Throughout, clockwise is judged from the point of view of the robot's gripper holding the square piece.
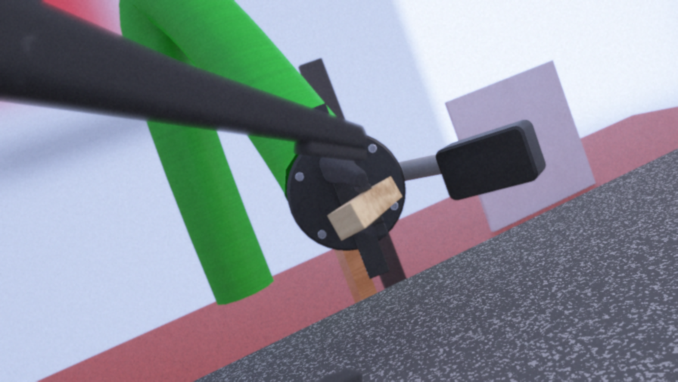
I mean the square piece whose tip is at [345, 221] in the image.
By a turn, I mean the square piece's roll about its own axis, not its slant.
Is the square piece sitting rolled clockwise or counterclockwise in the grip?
clockwise

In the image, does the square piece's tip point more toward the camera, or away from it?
toward
